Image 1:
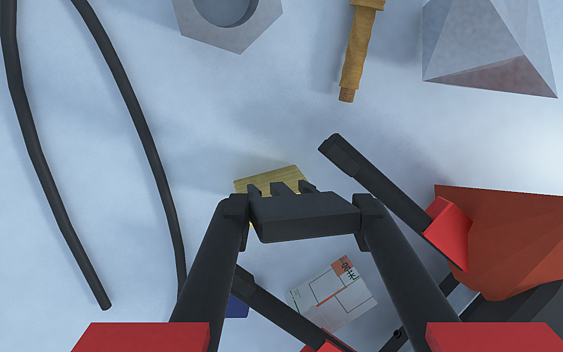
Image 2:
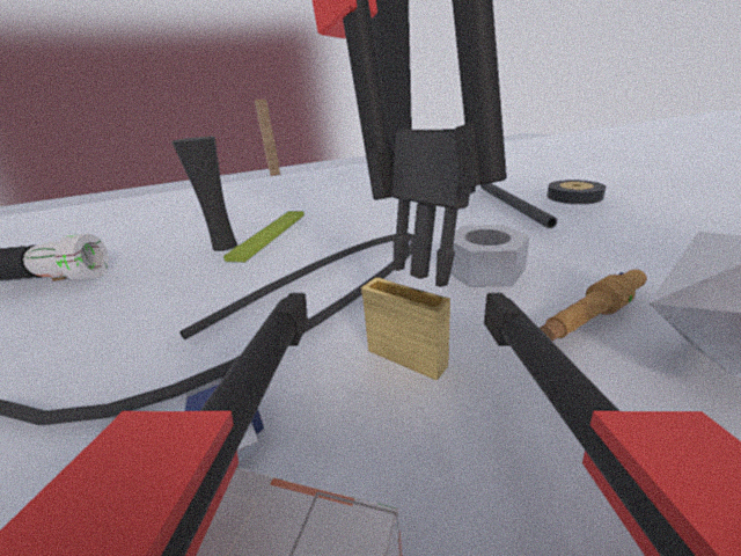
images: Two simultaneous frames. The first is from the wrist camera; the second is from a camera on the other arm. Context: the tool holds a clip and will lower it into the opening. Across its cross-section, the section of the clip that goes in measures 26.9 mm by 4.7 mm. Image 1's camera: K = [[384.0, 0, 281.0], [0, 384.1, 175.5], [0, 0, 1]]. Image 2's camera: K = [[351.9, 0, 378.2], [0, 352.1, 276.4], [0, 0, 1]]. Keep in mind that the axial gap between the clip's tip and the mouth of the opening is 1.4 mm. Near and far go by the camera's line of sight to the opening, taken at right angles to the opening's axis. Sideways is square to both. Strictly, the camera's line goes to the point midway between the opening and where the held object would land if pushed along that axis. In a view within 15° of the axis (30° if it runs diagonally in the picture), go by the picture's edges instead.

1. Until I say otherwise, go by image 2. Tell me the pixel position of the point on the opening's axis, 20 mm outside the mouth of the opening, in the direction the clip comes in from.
(401, 240)
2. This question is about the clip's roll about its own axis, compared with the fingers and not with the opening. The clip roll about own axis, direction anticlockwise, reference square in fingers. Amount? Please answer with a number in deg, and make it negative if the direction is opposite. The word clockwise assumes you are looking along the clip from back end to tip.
+2
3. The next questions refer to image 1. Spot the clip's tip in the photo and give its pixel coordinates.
(276, 187)
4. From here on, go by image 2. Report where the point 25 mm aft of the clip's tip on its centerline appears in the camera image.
(426, 210)
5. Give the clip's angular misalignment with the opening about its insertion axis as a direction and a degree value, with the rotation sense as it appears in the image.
clockwise 11 deg
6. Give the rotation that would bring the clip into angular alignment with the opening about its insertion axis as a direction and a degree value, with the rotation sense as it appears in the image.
anticlockwise 11 deg
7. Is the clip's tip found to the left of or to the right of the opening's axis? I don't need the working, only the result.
right
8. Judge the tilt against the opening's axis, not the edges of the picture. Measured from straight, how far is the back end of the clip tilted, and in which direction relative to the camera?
9°, away from the camera
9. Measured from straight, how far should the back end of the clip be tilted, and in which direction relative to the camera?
9°, toward the camera
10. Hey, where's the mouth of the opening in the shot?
(404, 293)
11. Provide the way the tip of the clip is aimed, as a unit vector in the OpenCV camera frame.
[-0.06, 0.94, 0.32]
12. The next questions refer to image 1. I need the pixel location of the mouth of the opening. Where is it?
(280, 208)
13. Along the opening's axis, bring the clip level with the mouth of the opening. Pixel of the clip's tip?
(275, 186)
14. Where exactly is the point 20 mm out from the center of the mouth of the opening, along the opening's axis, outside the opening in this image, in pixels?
(293, 232)
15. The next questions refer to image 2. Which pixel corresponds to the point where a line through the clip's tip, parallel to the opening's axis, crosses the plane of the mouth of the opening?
(419, 280)
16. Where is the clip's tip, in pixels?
(419, 276)
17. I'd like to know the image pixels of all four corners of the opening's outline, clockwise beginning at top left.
(367, 287), (377, 280), (444, 299), (435, 308)
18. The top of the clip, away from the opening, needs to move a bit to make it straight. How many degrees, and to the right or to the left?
7° to the left
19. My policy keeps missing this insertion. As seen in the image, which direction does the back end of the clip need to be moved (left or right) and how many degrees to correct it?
Left, 7 degrees
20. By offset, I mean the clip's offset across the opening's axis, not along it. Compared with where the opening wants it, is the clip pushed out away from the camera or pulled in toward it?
Pushed out
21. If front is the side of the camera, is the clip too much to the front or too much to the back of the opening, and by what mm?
Too much to the back, 9.5 mm.
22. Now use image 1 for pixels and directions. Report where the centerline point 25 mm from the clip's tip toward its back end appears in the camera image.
(290, 202)
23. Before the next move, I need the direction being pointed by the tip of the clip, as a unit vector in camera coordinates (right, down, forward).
[-0.22, -0.19, 0.96]
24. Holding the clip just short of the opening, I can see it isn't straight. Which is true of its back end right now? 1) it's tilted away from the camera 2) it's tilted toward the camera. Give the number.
2
